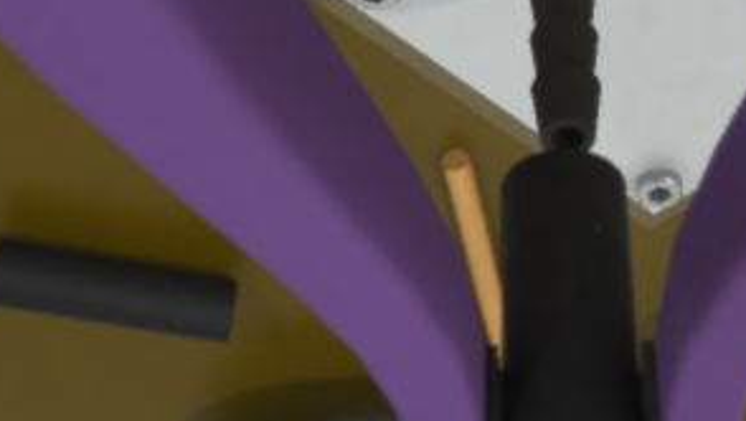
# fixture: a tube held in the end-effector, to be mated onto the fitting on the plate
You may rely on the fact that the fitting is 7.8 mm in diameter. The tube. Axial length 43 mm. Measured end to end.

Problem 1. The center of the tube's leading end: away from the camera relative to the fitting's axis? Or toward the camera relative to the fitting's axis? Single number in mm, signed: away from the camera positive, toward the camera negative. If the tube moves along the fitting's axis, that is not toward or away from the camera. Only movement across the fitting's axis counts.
-5.9

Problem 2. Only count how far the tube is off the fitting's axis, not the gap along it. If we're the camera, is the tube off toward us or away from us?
toward us

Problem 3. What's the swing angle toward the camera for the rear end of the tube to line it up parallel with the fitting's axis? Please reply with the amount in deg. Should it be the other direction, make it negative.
-1

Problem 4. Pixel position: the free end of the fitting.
(567, 138)

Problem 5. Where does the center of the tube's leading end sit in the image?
(563, 189)

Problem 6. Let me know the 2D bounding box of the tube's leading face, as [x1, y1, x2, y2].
[500, 146, 626, 230]

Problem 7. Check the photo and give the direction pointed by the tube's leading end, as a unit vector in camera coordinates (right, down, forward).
[-0.03, -0.85, 0.53]

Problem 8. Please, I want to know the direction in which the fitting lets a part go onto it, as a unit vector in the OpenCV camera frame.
[-0.02, -0.86, 0.51]

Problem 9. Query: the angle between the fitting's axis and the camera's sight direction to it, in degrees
48 degrees

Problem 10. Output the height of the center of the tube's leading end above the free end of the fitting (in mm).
11.9 mm

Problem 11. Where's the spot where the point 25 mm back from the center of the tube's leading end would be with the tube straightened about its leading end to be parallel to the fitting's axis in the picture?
(570, 403)

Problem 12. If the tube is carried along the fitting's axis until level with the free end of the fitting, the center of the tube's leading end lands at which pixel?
(560, 100)
